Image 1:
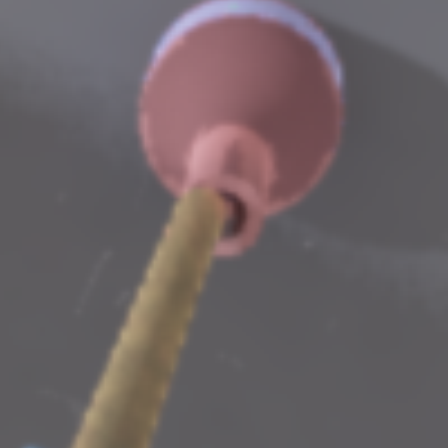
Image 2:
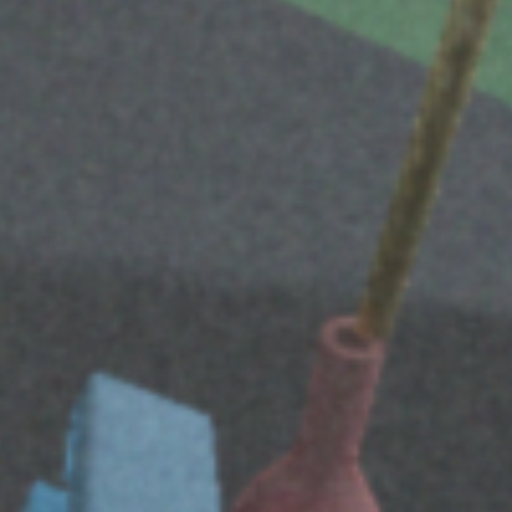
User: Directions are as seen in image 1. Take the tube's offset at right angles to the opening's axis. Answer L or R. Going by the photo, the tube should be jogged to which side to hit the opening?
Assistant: R

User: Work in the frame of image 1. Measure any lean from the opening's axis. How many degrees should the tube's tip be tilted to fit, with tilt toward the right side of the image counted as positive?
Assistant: -2°

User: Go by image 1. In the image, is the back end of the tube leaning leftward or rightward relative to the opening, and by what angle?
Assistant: Leftward, 2°

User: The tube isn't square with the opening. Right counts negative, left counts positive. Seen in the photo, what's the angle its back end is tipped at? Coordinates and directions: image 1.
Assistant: 2°
